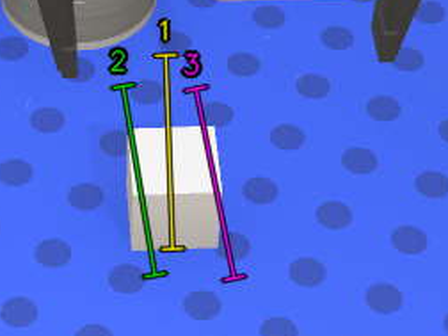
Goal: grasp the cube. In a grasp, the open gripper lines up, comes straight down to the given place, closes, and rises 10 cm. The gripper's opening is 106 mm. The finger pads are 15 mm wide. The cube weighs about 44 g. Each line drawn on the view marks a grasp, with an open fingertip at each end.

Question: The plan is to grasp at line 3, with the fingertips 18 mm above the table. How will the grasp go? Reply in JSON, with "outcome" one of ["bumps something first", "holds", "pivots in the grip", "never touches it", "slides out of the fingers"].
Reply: {"outcome": "holds"}
